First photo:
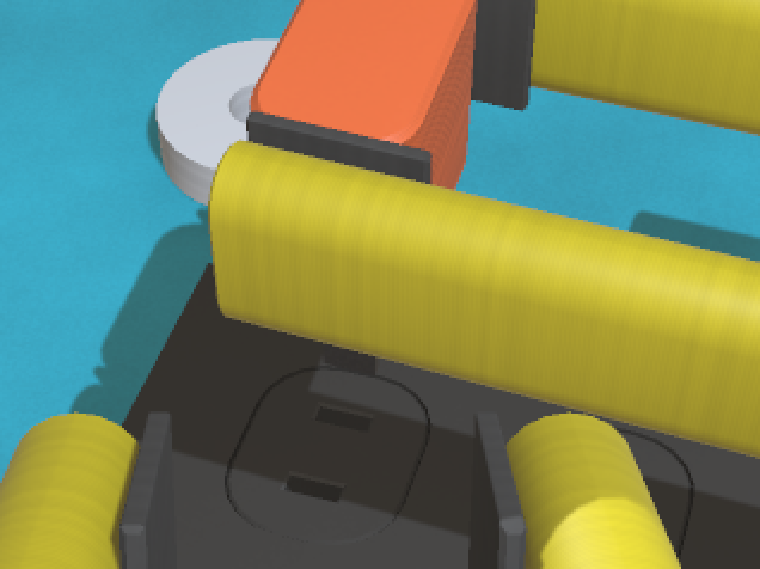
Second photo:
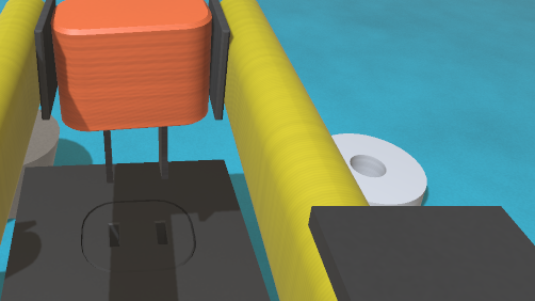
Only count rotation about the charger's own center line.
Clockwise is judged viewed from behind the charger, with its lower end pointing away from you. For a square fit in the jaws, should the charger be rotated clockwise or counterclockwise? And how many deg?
4 deg clockwise
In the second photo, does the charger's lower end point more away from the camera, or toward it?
Away
